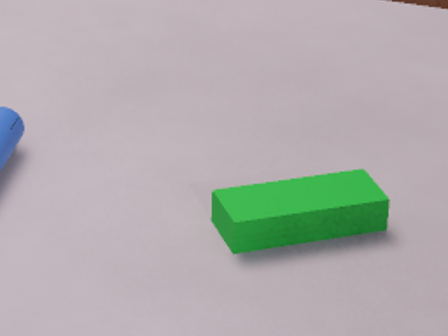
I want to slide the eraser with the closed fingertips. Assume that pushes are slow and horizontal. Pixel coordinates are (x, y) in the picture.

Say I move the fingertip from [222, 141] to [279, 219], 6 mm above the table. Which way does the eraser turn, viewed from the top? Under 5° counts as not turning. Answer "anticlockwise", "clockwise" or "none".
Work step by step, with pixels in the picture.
In the picture, it goes mostly down.
The center of mass is at [300, 210].
The push's line passes left of the center of mass.
Pushing down, left of the center of mass, turns it counterclockwise.
Answer: anticlockwise
